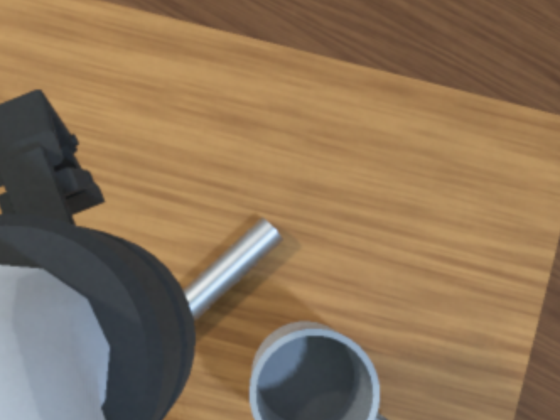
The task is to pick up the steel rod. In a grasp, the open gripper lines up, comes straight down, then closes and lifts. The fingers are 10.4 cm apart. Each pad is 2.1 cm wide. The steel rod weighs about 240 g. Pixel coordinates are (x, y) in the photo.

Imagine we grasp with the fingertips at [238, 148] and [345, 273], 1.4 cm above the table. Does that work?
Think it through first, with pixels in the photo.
Way in: clear.
Between the pads: nothing. They close 0.6 cm to the side of it.
Answer: No
